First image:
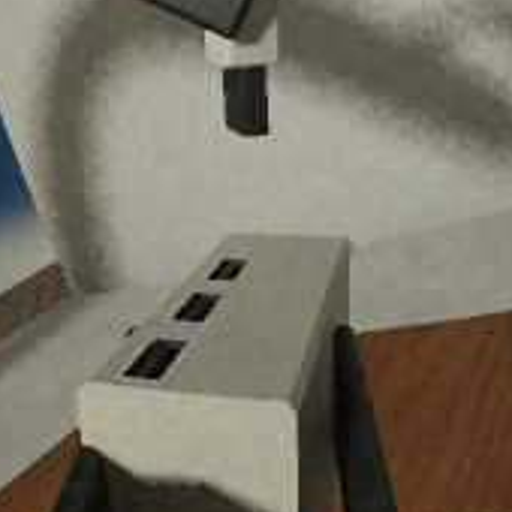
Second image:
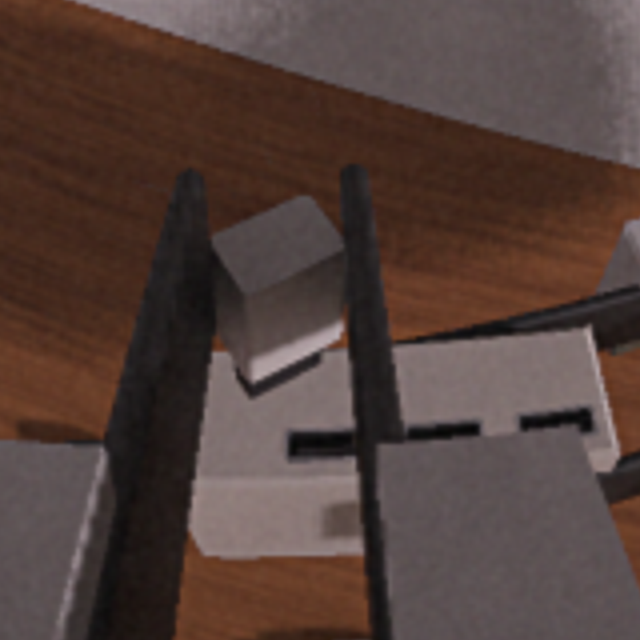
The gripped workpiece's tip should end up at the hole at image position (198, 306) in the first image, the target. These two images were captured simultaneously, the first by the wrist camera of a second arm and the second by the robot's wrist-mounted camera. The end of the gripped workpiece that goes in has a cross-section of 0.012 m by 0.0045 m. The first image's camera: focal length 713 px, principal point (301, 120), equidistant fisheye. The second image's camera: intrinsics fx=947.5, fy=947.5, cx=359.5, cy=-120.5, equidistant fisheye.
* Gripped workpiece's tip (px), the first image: (246, 131)
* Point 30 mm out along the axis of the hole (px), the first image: (191, 108)
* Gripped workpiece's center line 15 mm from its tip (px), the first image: (242, 46)
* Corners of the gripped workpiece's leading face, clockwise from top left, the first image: (225, 127), (248, 125), (270, 135), (244, 138)
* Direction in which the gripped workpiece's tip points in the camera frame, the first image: [0.05, 0.99, 0.16]
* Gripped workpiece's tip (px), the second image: (278, 371)
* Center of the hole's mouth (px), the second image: (443, 437)
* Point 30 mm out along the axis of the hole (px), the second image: (456, 356)
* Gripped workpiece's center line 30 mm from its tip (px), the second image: (278, 267)
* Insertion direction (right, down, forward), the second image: [0.01, 0.83, 0.55]
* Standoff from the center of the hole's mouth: 23.8 mm
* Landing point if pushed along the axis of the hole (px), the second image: (289, 433)
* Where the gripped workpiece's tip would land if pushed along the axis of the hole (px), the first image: (249, 260)

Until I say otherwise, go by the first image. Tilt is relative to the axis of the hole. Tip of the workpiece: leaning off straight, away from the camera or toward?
Away

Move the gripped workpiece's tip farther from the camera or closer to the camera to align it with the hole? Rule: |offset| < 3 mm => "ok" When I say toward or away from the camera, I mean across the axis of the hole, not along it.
Closer

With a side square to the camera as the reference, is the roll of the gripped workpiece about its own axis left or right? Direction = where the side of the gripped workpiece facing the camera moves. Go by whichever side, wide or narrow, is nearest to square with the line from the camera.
Right

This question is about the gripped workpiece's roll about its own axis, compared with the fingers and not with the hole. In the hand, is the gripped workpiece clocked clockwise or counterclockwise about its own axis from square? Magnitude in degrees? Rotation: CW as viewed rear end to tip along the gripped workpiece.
Counterclockwise, 30 degrees

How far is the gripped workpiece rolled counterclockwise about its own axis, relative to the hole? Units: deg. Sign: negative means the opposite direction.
30

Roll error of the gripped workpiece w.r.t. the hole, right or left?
Right

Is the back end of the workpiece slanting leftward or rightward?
It slants leftward.

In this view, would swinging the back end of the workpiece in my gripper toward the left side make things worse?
Yes

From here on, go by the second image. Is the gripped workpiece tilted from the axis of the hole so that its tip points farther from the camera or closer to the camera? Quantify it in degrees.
Farther, 1 degree

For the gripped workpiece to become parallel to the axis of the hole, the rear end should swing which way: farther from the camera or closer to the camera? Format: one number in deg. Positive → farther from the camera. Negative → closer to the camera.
1

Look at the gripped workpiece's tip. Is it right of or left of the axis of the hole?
Left

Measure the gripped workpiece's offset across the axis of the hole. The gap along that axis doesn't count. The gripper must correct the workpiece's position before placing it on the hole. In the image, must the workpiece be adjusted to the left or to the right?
To the right
